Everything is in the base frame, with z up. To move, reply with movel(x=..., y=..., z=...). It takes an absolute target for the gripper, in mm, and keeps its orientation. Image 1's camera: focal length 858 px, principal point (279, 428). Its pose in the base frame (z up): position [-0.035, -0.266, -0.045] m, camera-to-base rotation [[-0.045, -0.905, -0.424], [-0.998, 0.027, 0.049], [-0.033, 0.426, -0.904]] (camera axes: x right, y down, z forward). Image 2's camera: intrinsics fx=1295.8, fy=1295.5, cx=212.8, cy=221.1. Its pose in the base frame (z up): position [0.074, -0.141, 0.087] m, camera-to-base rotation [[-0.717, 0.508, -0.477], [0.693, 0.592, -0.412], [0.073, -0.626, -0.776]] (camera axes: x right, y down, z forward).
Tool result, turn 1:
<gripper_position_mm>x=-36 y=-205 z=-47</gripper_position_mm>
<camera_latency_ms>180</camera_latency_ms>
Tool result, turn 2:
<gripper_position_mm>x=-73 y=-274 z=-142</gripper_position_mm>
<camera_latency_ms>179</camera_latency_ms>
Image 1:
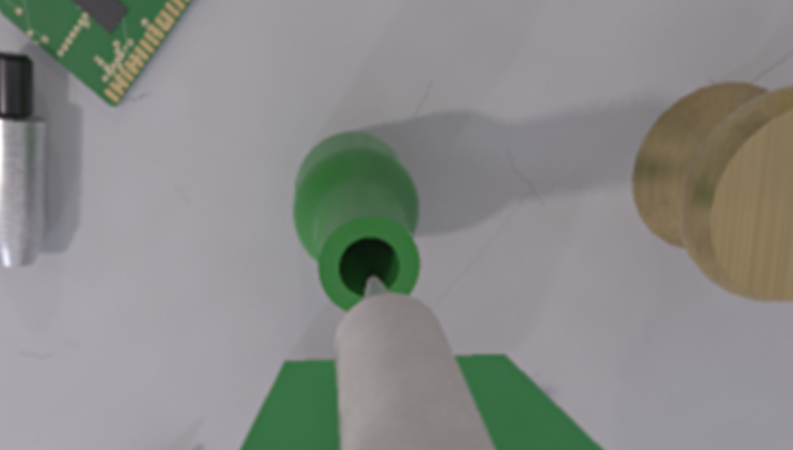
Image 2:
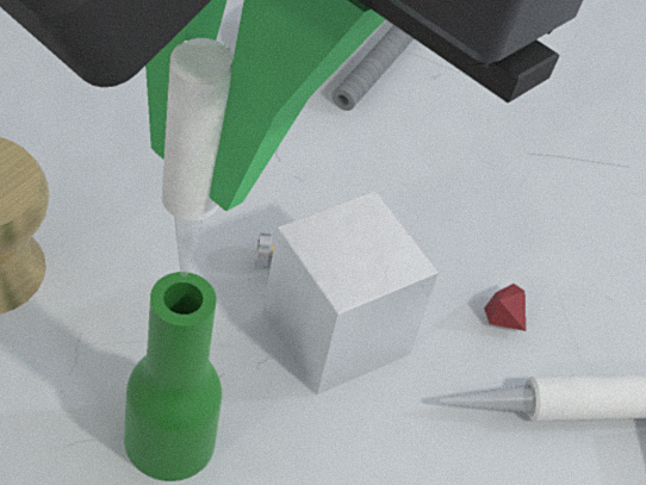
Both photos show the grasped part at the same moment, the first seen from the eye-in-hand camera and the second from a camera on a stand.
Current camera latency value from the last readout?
179 ms
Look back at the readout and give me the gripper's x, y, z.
x=-73 y=-274 z=-142
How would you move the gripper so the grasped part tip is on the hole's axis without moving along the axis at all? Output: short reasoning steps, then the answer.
Now at x=-73 y=-274 z=-142
Move by x=-1 y=0 z=0
x: -73 - 1 = -74
y: -274 + 0 = -274
z: -142 + 0 = -142
Answer: movel(x=-74, y=-274, z=-142)
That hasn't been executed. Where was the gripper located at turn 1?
x=-36 y=-205 z=-47
